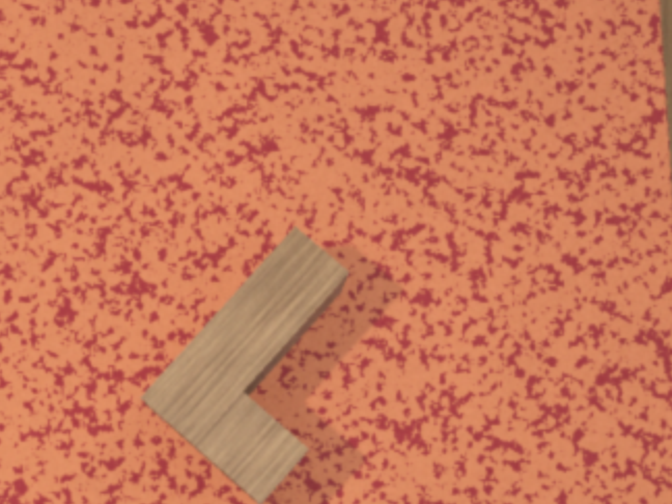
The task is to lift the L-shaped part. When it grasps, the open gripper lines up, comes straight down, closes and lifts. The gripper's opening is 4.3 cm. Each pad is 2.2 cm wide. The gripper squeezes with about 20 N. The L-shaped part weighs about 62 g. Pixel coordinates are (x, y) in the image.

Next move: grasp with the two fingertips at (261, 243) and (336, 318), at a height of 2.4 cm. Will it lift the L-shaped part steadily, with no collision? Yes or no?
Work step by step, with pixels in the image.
Way in: clear.
The fingers overlap it by 0.5 cm from their tips.
Width at the pads: 2.9 cm
Once gripped, the pads press on it head-on.
Weight: about 62 g
Center of mass: (247, 371), 4.1 cm horizontally from the middle of where it's gripped
The pads can hold that.
Answer: Yes
